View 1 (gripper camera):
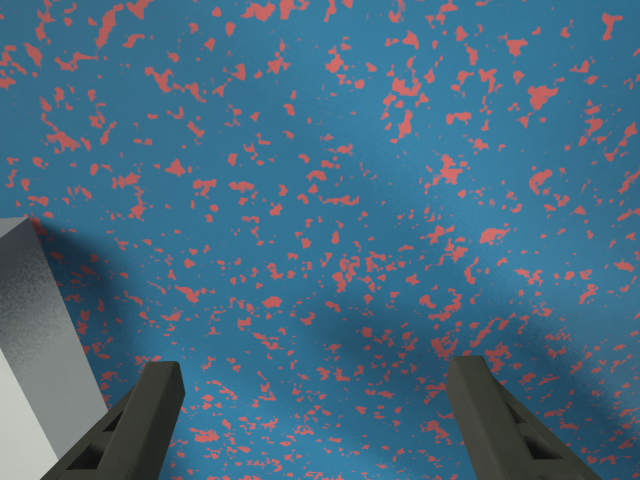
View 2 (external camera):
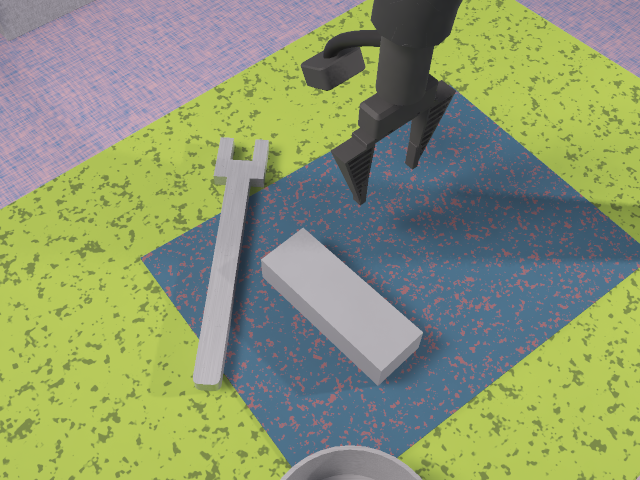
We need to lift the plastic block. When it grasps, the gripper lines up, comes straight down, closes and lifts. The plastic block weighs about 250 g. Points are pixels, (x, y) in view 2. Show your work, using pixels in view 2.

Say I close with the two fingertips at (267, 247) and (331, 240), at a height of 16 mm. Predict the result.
Way in: clear.
The fingers overlap it by 16 mm from their tips.
They meet a corner or a slope.
That's too steep for friction to hold.
Answer: It slips out as the fingers close.
